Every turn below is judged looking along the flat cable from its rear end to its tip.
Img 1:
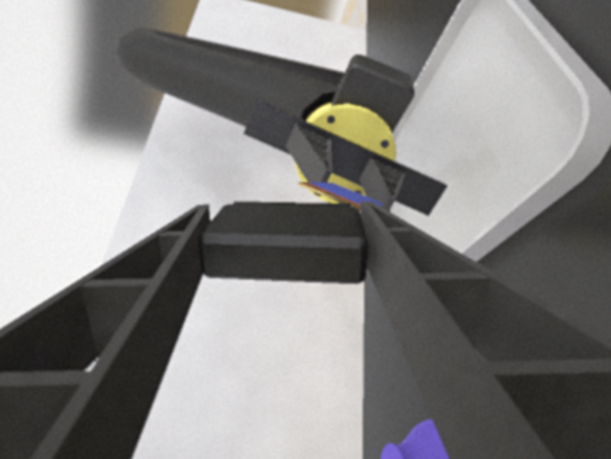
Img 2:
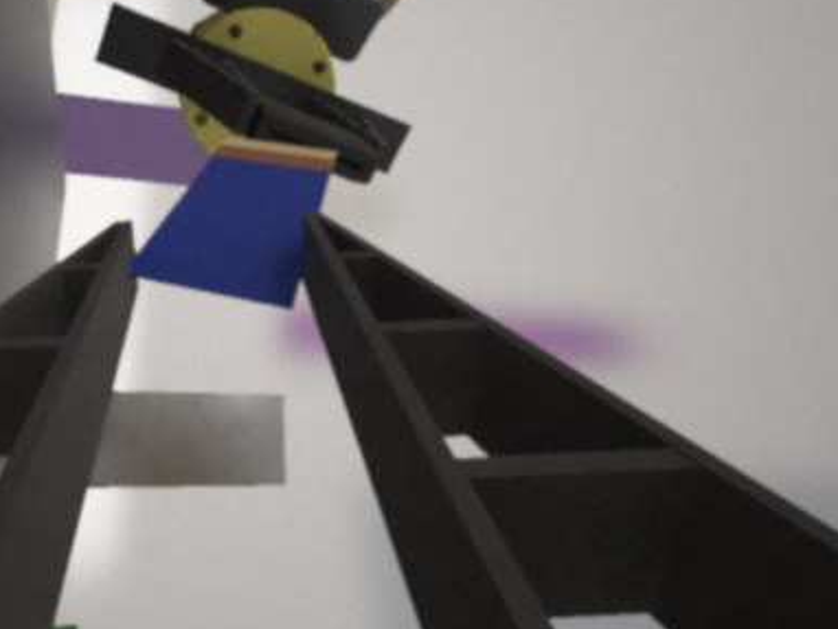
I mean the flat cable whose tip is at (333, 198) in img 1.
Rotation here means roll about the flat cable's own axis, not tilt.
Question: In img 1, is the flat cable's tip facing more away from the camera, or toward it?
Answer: toward
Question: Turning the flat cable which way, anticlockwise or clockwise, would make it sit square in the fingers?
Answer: anticlockwise
